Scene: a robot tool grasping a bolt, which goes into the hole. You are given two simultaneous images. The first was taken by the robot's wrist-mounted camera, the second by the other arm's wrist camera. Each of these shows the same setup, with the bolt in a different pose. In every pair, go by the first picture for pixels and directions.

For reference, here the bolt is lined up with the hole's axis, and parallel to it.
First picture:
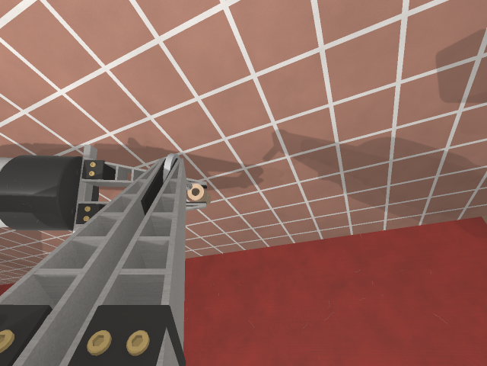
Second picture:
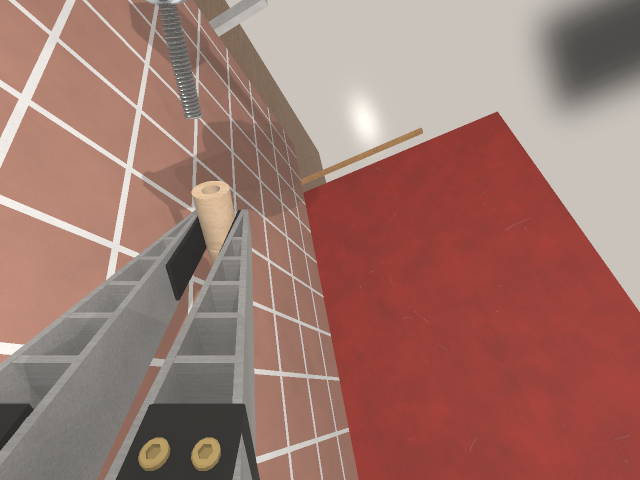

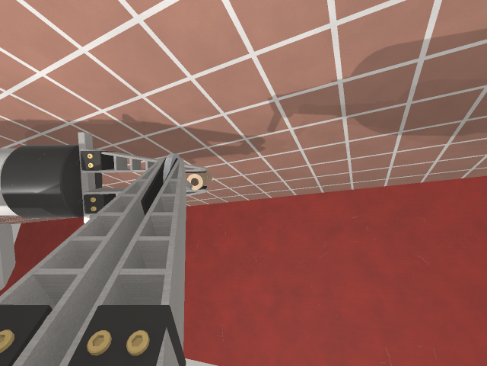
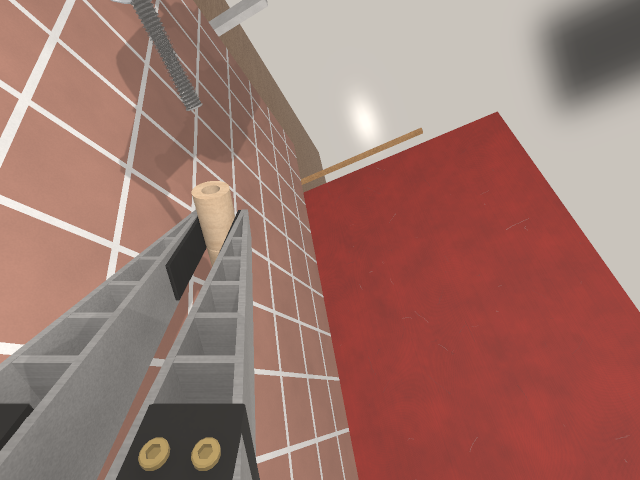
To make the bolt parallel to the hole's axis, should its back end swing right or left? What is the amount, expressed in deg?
Left, 2°
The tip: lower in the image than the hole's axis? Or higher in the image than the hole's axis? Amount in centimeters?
Lower, 0.03 cm
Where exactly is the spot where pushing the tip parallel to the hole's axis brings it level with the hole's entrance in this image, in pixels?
[197, 182]

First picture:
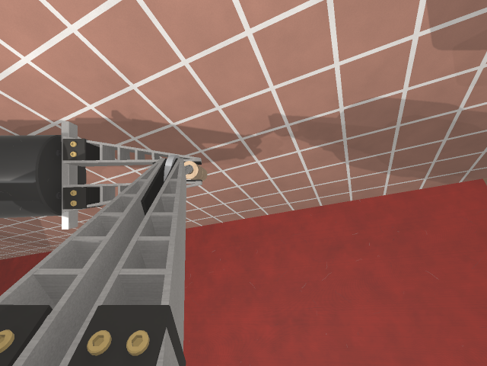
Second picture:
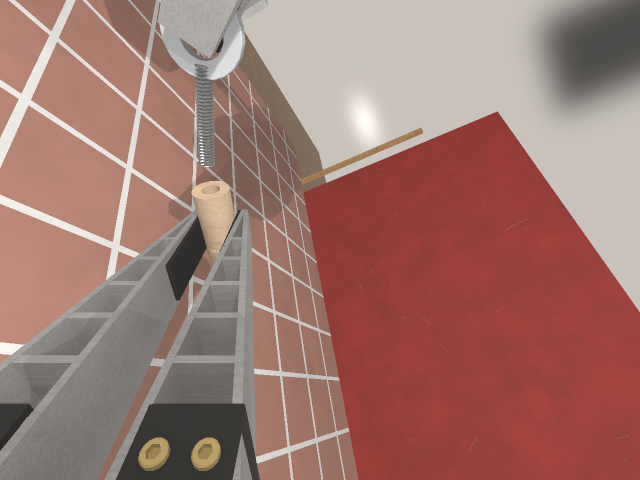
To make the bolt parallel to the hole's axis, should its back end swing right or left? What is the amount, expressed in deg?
Right, 1°
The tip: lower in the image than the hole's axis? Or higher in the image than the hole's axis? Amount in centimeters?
Higher, 0.02 cm
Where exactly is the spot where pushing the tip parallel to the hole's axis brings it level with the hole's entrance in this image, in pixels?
[192, 169]

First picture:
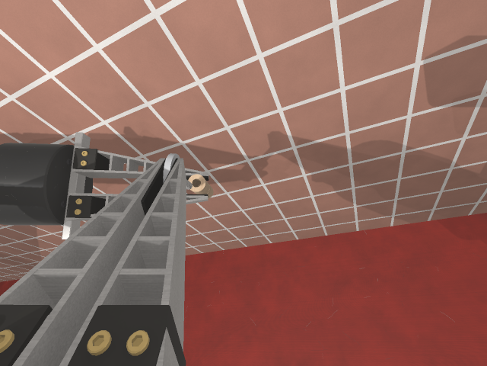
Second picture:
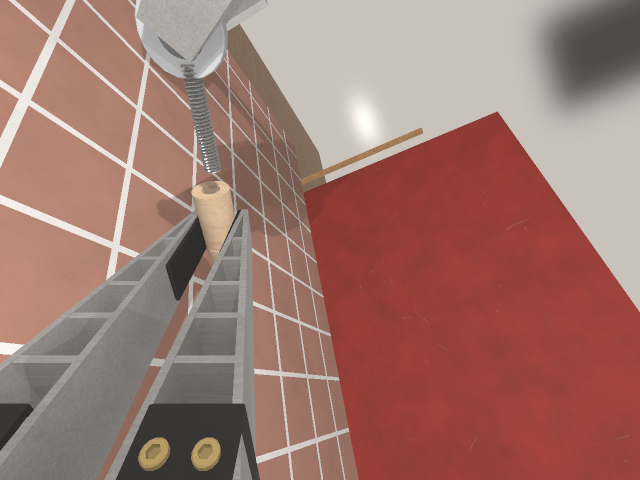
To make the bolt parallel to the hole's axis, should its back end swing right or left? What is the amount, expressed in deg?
0°
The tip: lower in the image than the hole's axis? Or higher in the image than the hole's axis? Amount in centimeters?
Lower, 0.39 cm
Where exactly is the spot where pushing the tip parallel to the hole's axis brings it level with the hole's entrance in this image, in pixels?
[191, 187]

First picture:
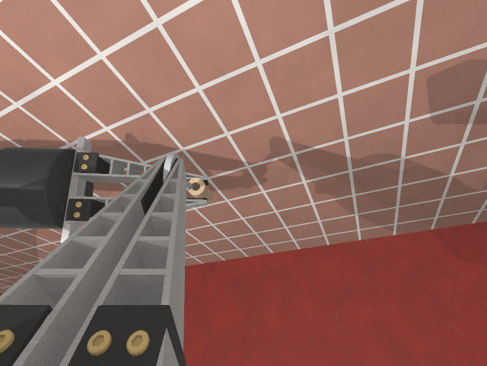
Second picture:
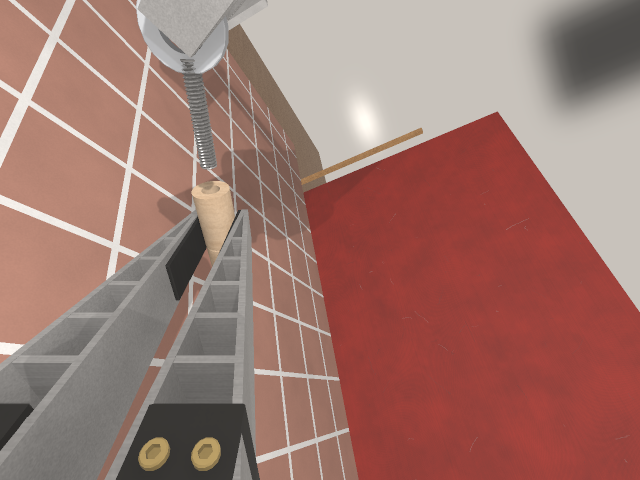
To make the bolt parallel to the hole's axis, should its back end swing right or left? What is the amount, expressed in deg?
0°
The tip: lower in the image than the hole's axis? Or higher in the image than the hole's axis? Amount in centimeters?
Lower, 0.25 cm
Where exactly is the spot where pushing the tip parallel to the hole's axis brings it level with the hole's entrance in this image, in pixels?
[191, 189]
